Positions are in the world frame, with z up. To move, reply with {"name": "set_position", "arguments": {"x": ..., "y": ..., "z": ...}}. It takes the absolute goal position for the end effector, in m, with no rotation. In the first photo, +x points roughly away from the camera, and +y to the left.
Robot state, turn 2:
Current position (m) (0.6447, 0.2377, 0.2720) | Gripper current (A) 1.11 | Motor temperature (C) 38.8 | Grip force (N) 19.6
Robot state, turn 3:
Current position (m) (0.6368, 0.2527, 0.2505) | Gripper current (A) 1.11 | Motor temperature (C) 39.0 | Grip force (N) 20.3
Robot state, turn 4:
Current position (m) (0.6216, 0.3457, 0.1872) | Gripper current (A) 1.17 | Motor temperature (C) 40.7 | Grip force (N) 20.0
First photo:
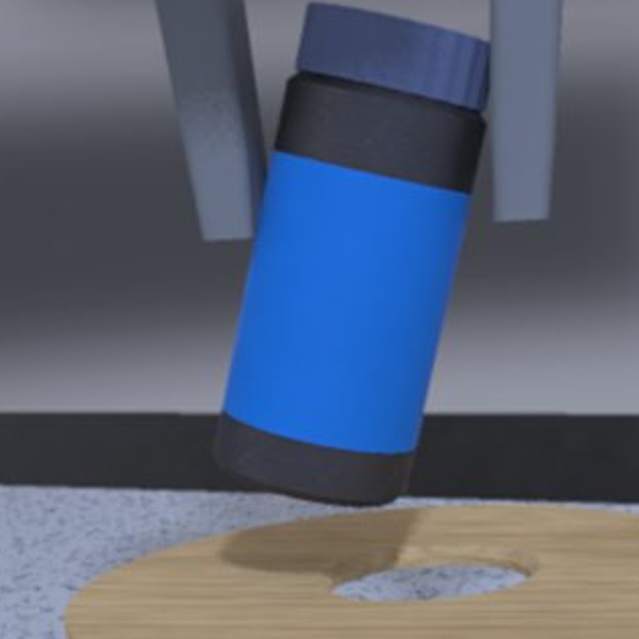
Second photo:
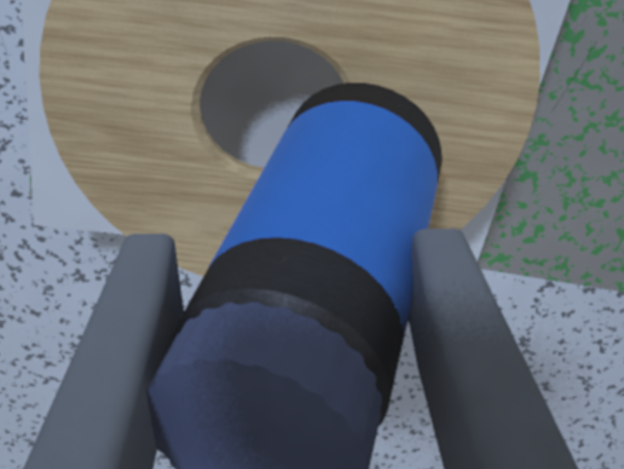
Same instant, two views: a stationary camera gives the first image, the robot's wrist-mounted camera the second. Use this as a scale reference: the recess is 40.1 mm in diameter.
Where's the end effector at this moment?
(0.6216, 0.3457, 0.1872)
